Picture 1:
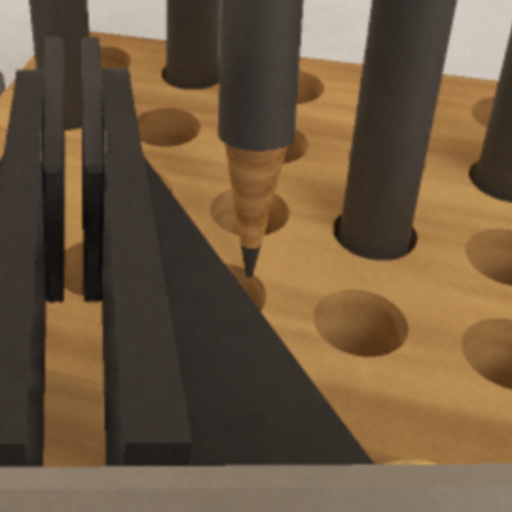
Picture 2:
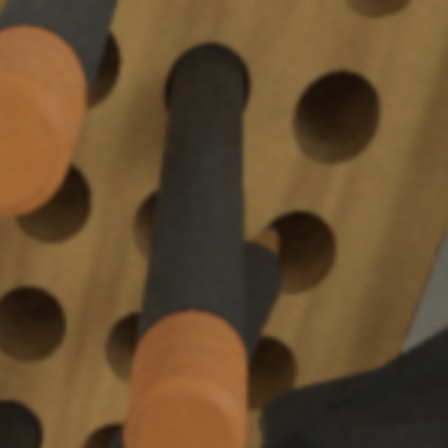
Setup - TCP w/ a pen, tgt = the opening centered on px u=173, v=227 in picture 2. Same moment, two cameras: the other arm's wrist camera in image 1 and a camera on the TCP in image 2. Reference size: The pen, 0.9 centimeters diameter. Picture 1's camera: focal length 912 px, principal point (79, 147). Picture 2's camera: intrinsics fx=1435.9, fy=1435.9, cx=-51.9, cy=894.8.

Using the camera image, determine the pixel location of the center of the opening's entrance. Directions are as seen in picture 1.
(249, 210)
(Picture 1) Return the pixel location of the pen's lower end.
(249, 276)
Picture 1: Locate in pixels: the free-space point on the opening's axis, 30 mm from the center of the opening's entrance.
(261, 17)
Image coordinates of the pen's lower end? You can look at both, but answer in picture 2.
(273, 228)
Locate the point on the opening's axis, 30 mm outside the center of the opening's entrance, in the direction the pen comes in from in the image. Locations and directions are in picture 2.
(164, 307)
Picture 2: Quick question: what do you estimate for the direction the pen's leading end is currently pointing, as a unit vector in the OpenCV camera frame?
[0.32, -0.64, 0.69]
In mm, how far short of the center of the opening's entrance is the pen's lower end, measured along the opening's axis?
0.2 mm
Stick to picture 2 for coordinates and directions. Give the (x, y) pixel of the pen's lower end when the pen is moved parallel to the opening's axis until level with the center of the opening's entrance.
(273, 227)
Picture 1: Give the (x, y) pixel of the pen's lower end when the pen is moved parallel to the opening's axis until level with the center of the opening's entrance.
(249, 277)
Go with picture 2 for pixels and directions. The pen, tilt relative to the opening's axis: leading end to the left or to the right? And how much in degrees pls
10 degrees right
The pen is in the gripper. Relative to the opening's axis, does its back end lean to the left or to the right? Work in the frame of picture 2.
Left
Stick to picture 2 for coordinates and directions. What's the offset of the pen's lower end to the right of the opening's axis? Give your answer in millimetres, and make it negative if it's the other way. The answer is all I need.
+13.2
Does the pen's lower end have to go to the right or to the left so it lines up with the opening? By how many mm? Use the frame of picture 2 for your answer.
13.2 mm left
